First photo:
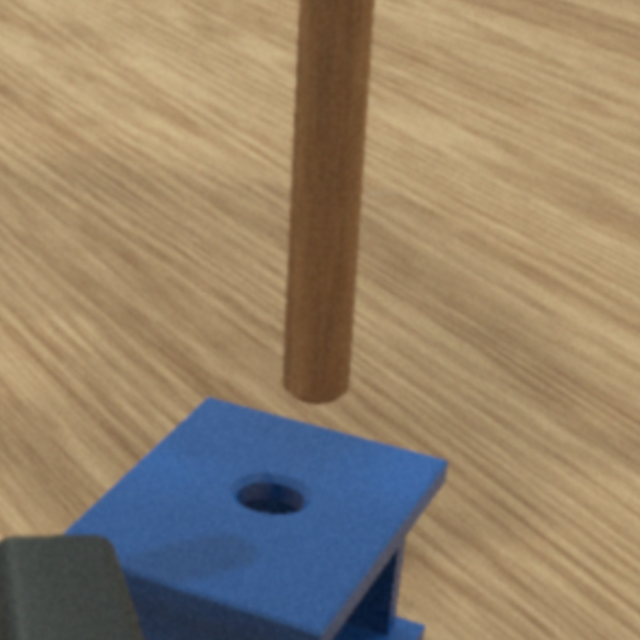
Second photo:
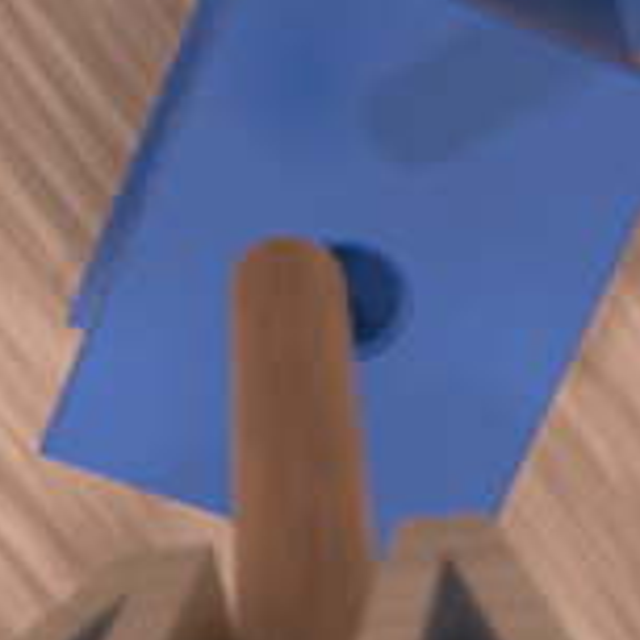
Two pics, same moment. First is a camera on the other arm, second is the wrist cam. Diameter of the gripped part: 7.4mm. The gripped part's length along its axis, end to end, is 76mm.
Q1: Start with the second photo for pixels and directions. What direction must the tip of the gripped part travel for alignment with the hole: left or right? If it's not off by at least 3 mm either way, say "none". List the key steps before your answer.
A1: Leading end at (287, 283), hole at (342, 301)
Gap along the axis ≈ 18.6 mm
Pushed straight in, it lands at (293, 185)
Its miss has a component of 53.6 px left
Scale that way ≈ 14.19 px/mm
Offset = 53.6 / 14.19 = 3.8 mm
Final answer: right
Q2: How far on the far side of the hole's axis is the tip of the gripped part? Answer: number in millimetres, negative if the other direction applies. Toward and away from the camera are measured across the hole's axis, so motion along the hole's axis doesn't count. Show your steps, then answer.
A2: The second photo: leading end at (287, 283), hole at (342, 301)
The first photo: leading end at (315, 392), hole at (271, 493)
Let g be the gap along the axis, d the offset away from the second photo's camera, and s the offset to the right in the second photo
s ≈ -3.8 mm
In the second photo it looks -1.1 mm out along the axis: 0.39 g + 0.92 d + 0.02 s = -1.1
In the first photo it looks 11.8 mm out along the axis: 0.87 g + 0.49 d = 11.8
Solving: g = 18.6 mm, d = -9.0 mm
Final answer: -9.0
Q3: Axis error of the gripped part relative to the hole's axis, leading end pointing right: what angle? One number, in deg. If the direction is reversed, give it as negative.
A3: -2
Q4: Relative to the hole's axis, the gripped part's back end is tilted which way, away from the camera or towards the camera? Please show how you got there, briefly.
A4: If it were straight, the gripped part would be seen about 22° from end-on
It's seen about 19° from end-on
Its back end leans 22 - 19 = 3° towards the camera, so its leading end points away from the camera
Final answer: towards
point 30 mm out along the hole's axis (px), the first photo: (292, 265)
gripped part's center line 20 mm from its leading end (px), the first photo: (324, 230)
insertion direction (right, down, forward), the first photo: [0.00, 0.91, 0.41]
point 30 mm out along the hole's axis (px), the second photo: (339, 478)
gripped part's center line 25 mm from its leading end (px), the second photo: (296, 417)
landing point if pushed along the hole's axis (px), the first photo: (300, 534)
